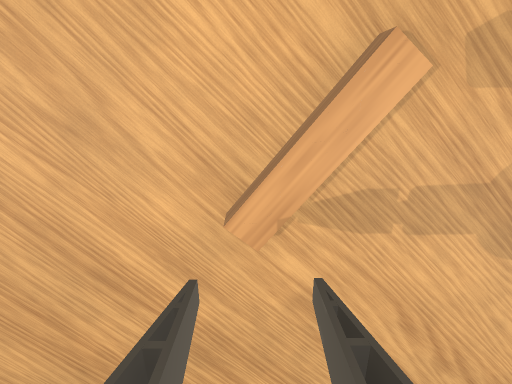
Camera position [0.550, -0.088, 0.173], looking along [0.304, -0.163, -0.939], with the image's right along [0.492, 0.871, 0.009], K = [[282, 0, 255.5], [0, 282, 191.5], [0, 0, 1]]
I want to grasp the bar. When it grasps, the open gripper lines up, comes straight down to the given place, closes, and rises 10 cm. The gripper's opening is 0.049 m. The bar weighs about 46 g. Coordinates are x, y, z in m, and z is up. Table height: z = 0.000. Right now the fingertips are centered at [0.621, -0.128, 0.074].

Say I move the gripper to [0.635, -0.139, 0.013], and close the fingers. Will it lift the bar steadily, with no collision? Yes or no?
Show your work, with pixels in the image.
Open fingertips: [212, 250] and [287, 249]
Their height above the table: 0.013 m
Way in: clear.
The fingers overlap it by 0.007 m from their tips.
They only catch its edge, so the first finger pushes it aside.
Answer: No
